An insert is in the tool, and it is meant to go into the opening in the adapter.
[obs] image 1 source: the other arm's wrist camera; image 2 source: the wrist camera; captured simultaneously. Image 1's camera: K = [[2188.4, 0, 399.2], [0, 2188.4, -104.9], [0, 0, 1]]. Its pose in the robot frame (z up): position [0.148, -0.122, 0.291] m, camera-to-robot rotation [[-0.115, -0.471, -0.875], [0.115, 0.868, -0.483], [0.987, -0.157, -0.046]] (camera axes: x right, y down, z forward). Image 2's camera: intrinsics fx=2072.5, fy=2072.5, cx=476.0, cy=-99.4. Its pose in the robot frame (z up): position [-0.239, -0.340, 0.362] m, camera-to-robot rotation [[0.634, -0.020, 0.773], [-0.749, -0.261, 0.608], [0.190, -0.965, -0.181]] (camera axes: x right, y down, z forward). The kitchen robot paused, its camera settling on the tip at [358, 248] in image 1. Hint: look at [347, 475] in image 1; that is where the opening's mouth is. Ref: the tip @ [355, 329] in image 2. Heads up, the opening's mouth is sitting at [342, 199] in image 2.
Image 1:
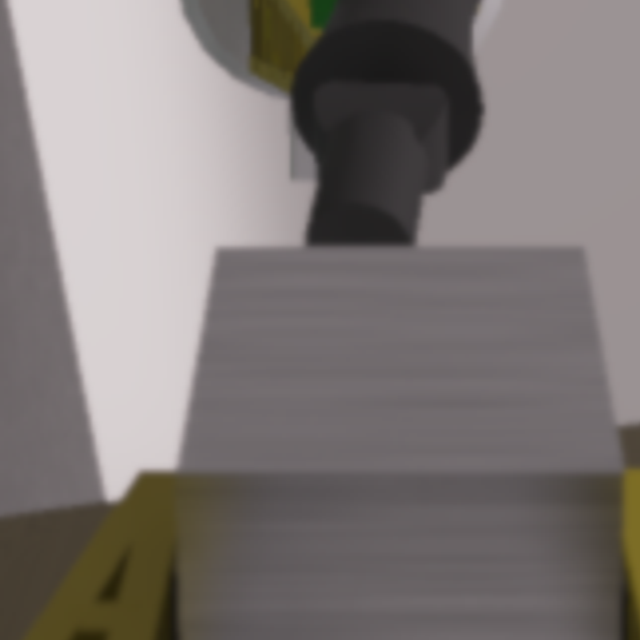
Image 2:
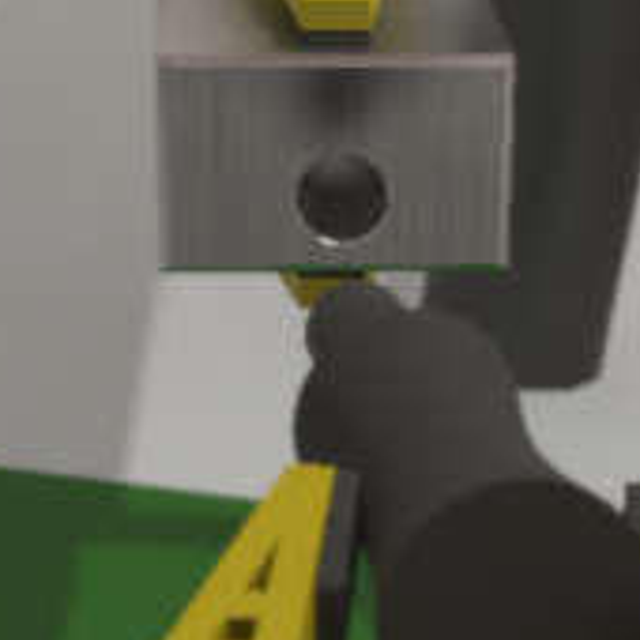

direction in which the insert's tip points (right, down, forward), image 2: [-0.23, -0.11, 0.97]
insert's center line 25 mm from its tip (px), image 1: [382, 126]
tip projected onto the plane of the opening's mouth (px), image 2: [342, 198]
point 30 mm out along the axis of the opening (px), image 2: [351, 285]
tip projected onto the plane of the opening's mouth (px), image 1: [349, 475]
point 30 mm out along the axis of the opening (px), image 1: [354, 308]

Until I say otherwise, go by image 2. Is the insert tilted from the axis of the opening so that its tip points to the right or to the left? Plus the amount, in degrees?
left, 8°
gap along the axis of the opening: 43 mm
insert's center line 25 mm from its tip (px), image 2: [398, 405]

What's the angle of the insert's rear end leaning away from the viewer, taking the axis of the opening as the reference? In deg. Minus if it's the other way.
-5

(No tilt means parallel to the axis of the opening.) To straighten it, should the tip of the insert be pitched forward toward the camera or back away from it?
The tip should be pitched forward toward the camera.
